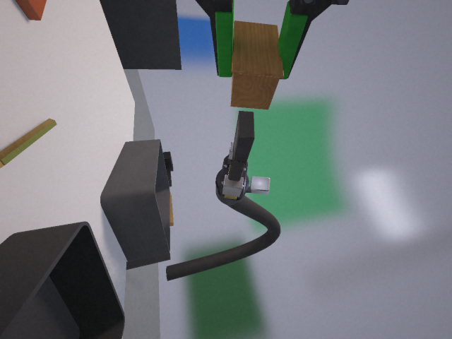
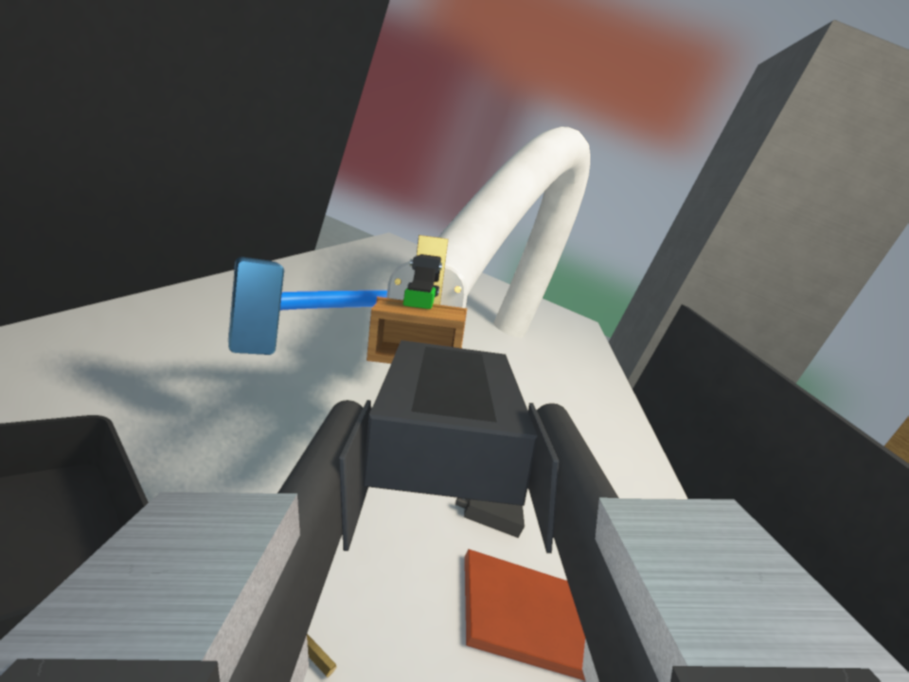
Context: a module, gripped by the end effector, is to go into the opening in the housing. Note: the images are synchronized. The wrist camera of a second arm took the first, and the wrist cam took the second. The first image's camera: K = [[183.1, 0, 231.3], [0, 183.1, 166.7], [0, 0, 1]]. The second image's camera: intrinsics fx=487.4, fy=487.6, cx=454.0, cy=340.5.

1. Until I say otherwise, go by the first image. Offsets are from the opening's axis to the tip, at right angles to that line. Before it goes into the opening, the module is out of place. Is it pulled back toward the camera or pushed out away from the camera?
Pushed out
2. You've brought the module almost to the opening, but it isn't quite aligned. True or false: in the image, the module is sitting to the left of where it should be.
False
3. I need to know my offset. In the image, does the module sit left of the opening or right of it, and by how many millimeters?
Right of it, 5 mm
